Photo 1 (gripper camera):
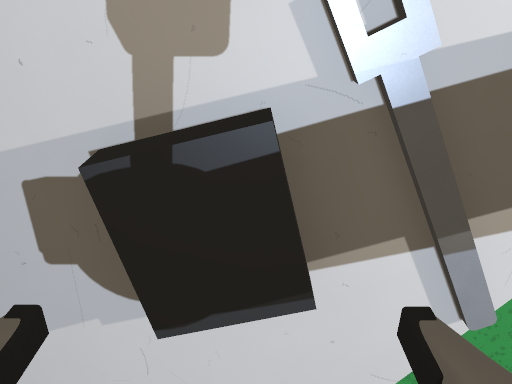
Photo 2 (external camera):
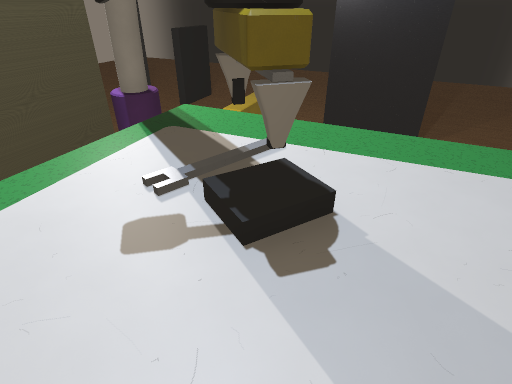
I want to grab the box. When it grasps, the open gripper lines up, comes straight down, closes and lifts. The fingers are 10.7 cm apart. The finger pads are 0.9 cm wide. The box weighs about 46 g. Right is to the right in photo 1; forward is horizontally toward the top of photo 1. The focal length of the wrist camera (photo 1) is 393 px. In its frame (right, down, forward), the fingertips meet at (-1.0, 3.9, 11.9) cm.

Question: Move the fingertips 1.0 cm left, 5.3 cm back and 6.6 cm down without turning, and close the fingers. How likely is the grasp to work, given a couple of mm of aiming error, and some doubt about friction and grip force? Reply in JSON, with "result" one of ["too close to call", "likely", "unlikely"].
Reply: {"result": "unlikely"}

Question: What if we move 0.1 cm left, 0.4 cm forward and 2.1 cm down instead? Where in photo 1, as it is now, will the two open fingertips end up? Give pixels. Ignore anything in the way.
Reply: (68, 267) and (377, 269)

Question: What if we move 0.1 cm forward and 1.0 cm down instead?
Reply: (61, 294) and (389, 296)
